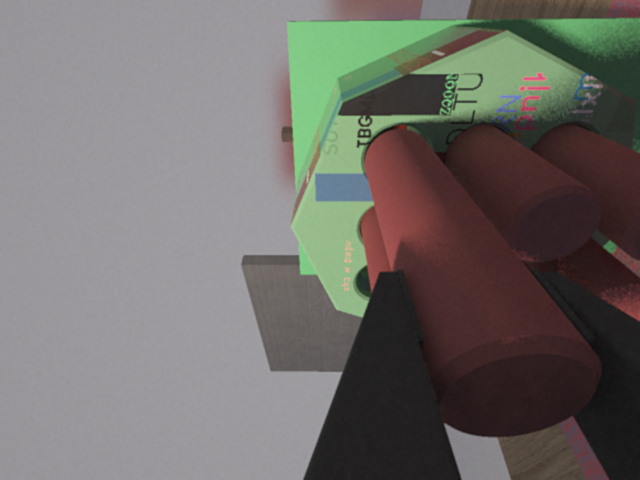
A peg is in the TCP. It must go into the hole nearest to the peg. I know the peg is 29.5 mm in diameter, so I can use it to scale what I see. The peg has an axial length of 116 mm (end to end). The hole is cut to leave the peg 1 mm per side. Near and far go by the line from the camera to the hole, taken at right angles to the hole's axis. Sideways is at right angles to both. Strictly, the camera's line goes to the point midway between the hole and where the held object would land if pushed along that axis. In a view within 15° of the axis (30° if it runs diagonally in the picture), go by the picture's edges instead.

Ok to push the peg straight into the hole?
No. Shift the peg 3 mm to the far side. Then push it straight in.

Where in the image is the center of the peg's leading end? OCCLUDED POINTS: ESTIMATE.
(396, 160)

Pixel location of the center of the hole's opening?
(396, 158)

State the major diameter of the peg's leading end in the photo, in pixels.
58

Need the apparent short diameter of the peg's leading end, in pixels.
51

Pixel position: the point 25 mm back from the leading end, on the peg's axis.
(407, 182)

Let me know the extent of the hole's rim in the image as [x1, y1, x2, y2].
[364, 126, 429, 188]

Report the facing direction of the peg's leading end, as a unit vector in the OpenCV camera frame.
[0.01, -0.56, 0.83]

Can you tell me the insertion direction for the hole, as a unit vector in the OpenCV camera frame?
[0.01, -0.56, 0.83]

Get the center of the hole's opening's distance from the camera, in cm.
17.0 cm

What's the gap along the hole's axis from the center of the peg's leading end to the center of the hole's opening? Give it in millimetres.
8 mm

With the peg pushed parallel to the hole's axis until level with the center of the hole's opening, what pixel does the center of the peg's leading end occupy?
(393, 154)
